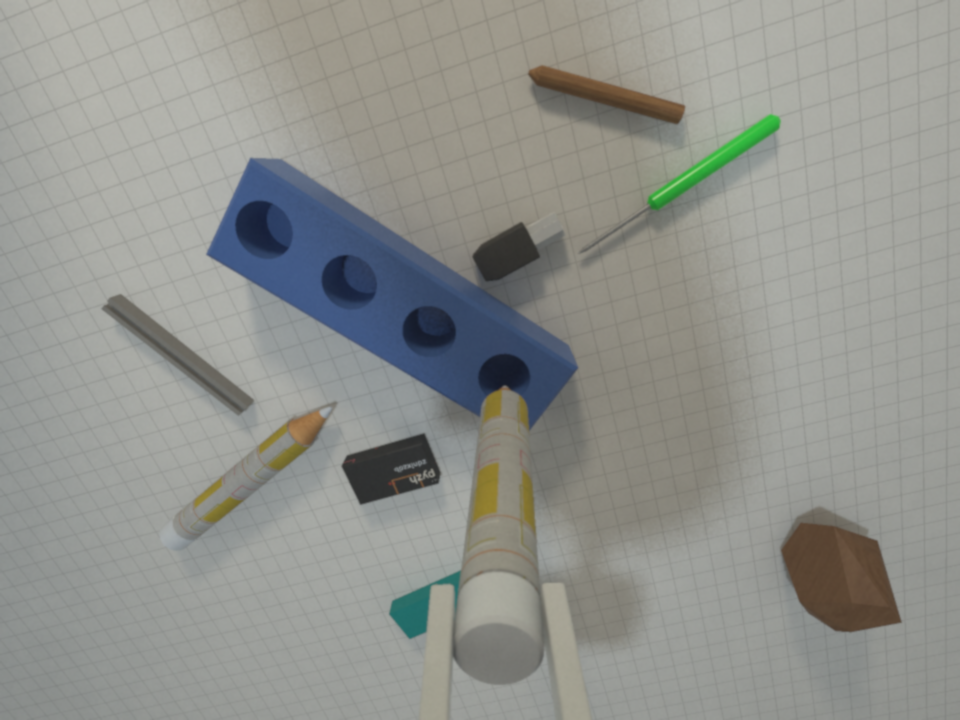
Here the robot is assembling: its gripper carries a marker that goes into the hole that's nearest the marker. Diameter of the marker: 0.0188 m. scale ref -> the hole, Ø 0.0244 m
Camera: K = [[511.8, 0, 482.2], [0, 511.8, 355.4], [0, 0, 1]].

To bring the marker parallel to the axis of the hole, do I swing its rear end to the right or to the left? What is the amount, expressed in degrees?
2 degrees right
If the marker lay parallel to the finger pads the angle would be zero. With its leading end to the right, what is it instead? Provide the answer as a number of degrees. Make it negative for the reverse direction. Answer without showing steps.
+4
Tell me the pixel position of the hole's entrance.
(504, 378)
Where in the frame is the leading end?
(505, 387)
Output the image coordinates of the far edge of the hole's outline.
(505, 401)
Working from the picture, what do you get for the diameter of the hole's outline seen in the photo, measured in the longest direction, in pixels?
52
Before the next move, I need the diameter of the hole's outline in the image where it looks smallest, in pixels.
48
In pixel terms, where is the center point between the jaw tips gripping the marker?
(497, 595)
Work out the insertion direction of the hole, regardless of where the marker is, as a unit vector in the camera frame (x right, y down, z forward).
[0.02, -0.35, 0.94]
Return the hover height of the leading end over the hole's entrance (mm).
11.1
